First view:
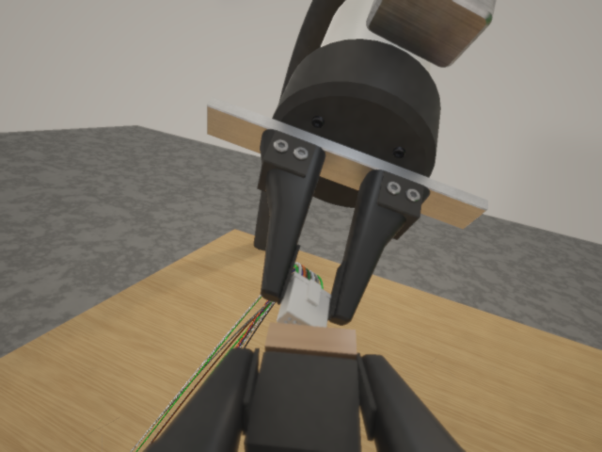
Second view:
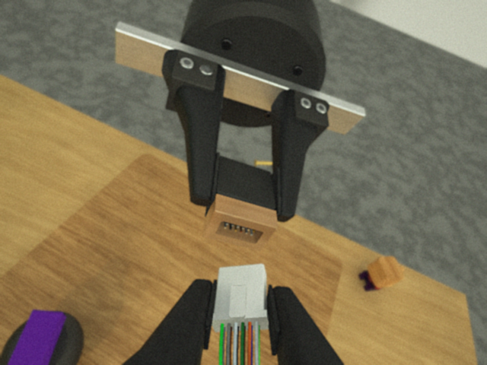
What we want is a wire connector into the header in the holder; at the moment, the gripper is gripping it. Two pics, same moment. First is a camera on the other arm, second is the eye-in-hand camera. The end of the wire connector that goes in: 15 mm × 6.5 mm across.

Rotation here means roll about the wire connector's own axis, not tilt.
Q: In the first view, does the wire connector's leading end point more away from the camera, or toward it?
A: Toward
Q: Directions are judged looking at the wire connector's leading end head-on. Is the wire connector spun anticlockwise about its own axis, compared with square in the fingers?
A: No
